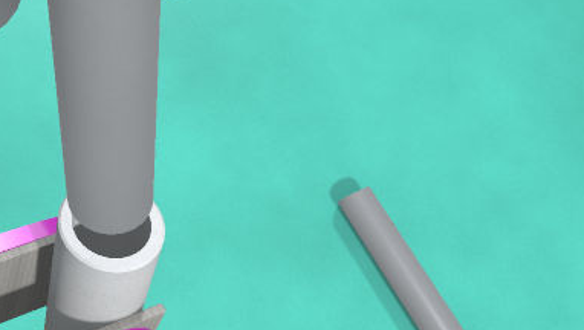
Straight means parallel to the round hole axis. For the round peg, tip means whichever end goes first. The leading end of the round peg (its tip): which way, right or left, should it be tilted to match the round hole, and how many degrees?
Left, 7°

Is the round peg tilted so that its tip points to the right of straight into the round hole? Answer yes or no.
yes

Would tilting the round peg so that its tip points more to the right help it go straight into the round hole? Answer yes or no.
no

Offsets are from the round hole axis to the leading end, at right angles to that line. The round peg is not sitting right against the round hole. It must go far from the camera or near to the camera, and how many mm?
Far from the camera, by 3.8 mm.

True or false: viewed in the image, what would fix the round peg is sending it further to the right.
True

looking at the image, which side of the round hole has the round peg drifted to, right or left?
left

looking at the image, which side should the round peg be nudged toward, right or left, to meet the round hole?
right
